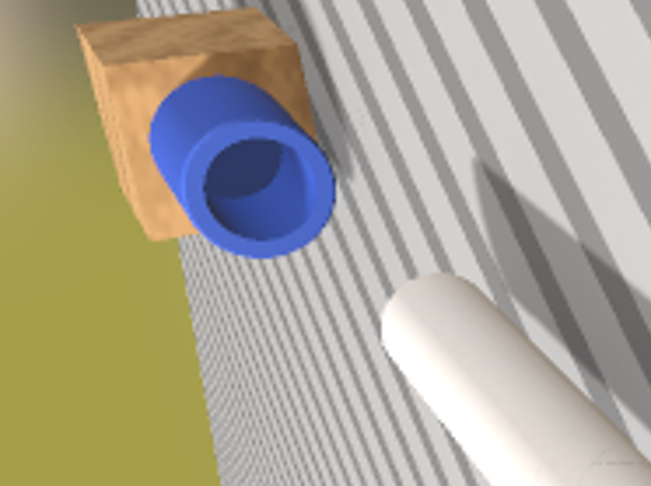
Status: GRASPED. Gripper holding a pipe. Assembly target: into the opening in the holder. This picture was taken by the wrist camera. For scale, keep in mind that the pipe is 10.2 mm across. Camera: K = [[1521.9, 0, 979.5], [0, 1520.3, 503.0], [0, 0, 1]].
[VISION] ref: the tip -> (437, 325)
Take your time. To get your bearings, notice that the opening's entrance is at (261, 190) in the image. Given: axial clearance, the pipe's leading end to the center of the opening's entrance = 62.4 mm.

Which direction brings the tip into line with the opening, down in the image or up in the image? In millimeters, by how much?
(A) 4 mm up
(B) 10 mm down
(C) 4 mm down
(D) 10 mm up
C
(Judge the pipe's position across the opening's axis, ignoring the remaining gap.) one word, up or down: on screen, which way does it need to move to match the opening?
down
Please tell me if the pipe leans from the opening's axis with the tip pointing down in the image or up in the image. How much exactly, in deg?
0 degrees
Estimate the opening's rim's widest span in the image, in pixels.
113 px
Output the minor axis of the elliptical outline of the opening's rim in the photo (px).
102 px
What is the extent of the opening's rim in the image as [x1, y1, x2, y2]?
[203, 138, 316, 240]
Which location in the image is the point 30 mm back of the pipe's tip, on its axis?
(553, 455)
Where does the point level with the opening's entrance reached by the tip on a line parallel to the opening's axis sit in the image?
(282, 150)
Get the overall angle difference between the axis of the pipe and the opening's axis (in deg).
0 degrees
